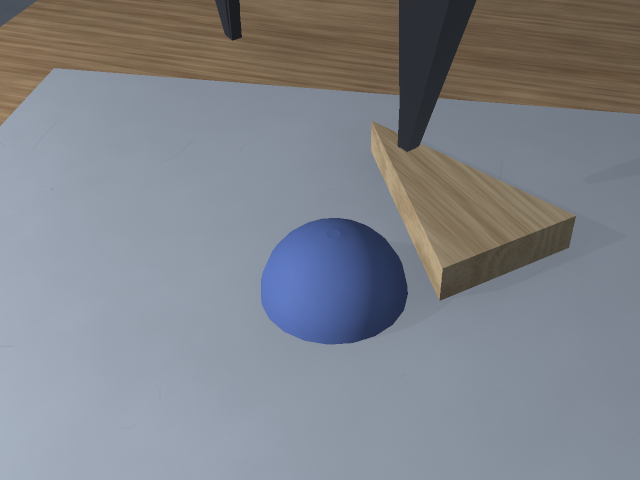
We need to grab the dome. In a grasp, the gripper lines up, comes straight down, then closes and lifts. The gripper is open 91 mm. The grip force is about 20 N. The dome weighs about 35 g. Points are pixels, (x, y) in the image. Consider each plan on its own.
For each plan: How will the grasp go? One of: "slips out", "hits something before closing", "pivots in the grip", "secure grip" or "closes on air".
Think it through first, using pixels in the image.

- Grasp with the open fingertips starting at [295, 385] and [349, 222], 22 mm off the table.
Way in: a finger hits the dome at [345, 220].
Answer: hits something before closing

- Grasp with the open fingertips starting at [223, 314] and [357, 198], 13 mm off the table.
Way in: clear.
The fingers overlap it by 13 mm from their tips.
They meet a corner or a slope.
That's too steep for friction to hold.
Answer: slips out

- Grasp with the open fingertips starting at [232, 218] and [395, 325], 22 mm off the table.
Way in: clear.
The fingers overlap it by 6 mm from their tips.
They meet a corner or a slope.
That's too steep for friction to hold.
Answer: slips out
